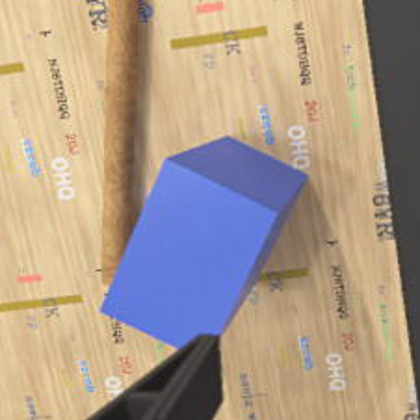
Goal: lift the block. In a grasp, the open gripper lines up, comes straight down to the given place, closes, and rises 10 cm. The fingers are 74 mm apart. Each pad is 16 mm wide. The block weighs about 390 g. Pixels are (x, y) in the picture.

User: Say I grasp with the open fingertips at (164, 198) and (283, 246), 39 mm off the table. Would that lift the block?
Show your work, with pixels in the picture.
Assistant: Way in: clear.
The fingers overlap it by 44 mm from their tips.
Width at the pads: 59 mm
Once gripped, the pads press on it about 5° from head-on.
Weight: about 390 g
Center of mass: (218, 234), 7 mm horizontally from the middle of where it's gripped
The pads can hold that.
Answer: Yes
